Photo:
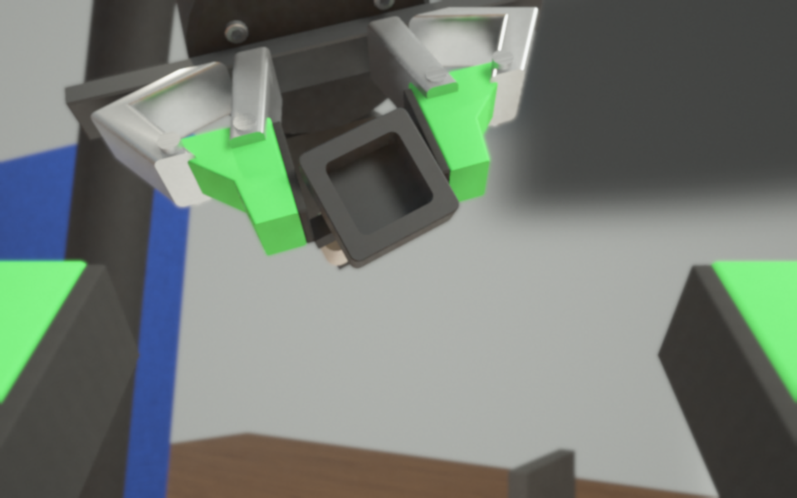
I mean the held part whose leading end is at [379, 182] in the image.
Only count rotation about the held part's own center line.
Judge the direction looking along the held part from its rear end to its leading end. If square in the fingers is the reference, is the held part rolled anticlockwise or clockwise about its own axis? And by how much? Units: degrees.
Clockwise, 12°
